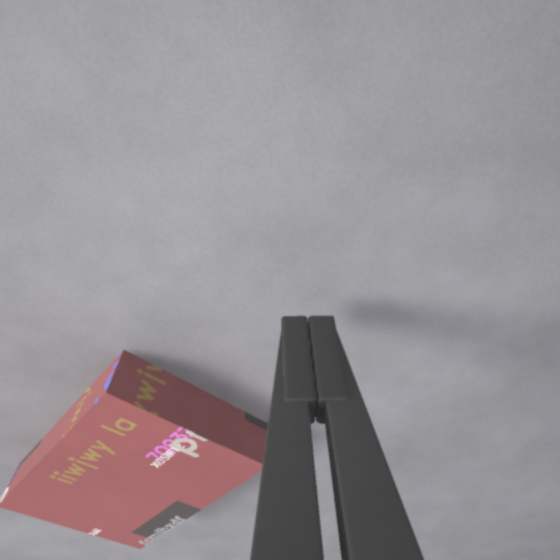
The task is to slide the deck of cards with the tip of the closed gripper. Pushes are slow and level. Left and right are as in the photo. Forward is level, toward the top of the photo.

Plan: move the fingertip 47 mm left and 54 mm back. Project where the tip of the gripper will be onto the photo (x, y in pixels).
(177, 435)

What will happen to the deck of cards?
It slides along with almost no turn.

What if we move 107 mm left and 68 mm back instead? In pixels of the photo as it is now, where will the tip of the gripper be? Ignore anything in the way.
(33, 459)

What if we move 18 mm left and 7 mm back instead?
(249, 345)

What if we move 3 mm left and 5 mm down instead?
(297, 316)
